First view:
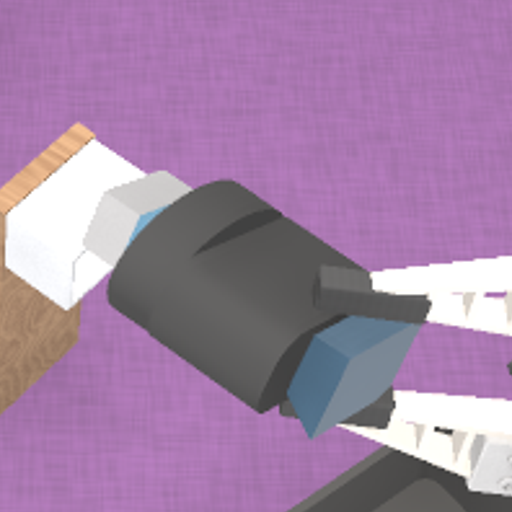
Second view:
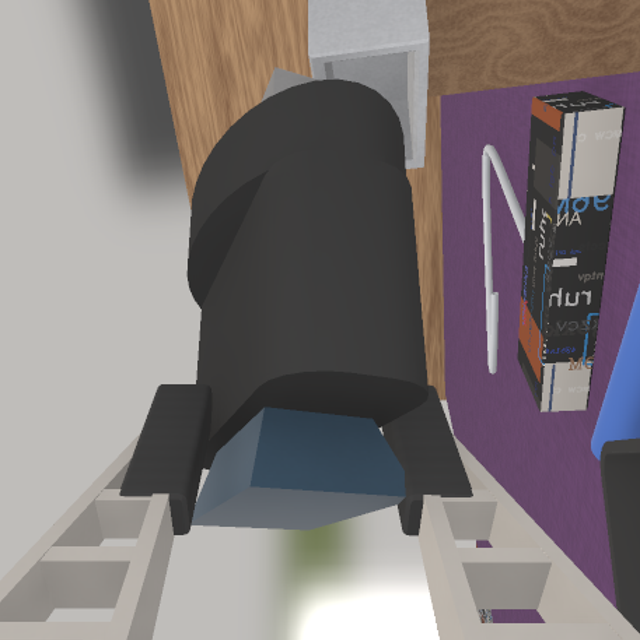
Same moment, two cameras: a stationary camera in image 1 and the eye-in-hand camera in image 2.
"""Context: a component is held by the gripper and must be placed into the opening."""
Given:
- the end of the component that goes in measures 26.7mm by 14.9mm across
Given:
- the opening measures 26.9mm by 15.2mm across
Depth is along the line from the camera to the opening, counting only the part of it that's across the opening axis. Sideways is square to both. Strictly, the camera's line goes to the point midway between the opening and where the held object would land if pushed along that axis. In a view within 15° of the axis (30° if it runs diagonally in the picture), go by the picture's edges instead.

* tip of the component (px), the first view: [121, 205]
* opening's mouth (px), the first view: [112, 246]
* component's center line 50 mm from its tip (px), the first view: [291, 323]
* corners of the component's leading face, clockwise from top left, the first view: [103, 190], [160, 170], [138, 219], [81, 241]
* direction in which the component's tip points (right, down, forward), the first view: [-0.77, -0.49, 0.41]
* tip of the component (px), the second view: [290, 128]
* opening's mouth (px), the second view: [372, 118]
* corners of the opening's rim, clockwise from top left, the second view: [324, 66], [414, 54], [413, 162], [339, 170]
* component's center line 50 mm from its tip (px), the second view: [287, 374]
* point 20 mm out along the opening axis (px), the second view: [378, 207]
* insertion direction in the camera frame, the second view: [0.00, -0.93, 0.38]
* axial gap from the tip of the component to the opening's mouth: 0.7 mm
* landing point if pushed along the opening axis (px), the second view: [290, 125]
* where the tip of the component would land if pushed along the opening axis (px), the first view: [118, 203]

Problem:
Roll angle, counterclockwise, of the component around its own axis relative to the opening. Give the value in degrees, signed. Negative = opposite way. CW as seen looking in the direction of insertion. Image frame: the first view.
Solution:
-29

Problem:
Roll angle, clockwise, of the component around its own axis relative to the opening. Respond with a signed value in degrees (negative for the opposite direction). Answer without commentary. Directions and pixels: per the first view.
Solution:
29

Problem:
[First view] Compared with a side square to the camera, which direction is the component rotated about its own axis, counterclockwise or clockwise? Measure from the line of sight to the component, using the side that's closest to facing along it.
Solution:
counterclockwise

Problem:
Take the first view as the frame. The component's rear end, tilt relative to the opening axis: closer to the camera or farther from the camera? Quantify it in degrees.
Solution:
0 degrees

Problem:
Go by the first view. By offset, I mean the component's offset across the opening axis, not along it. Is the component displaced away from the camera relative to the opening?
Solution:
No

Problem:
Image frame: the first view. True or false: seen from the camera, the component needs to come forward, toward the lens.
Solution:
False

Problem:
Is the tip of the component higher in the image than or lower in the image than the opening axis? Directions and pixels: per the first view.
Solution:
higher

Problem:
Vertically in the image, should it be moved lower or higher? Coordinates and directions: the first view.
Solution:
Lower

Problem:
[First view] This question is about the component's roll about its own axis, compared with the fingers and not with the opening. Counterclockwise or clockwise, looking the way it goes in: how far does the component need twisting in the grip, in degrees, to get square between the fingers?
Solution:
counterclockwise, 20 degrees

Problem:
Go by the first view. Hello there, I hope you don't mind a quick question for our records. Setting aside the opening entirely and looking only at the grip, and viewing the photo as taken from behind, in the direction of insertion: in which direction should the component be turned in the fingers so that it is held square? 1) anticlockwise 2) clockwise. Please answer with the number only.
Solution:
1

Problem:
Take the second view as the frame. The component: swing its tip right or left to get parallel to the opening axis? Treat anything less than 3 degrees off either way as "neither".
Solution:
neither
